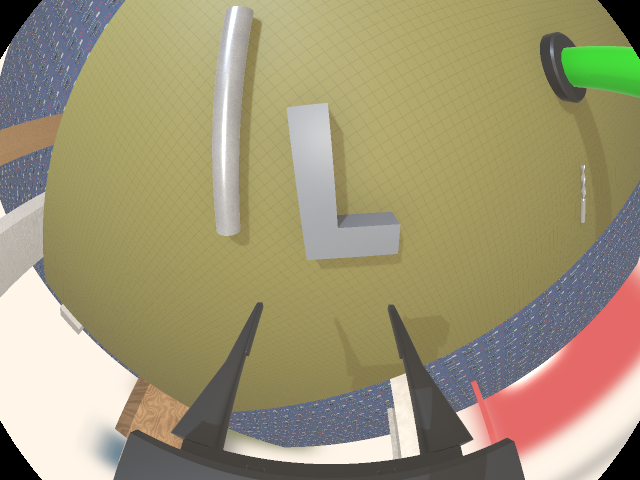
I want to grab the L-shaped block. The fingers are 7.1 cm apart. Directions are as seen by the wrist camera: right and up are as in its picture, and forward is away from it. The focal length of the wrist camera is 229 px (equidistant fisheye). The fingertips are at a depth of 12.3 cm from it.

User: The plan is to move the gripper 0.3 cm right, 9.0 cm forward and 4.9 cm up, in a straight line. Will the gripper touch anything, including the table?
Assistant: Yes.

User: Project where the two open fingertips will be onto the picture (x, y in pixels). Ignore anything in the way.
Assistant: (289, 226) and (364, 227)
